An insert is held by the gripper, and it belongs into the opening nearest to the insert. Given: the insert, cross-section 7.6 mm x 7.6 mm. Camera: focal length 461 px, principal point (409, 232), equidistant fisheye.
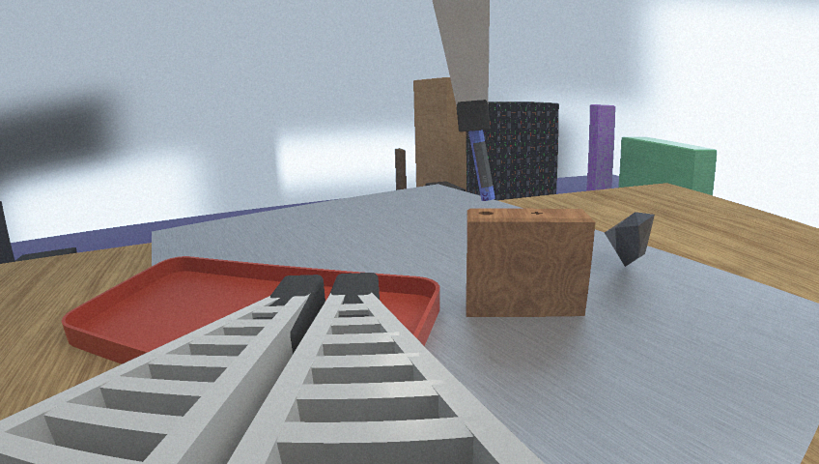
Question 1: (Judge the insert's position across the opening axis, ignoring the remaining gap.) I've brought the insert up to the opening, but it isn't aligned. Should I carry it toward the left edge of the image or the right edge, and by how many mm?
The left edge, 1 mm

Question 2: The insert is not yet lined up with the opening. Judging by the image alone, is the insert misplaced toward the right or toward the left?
Toward the right

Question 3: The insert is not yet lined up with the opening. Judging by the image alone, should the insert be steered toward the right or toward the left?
Toward the left

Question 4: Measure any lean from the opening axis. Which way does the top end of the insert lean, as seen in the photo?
Left
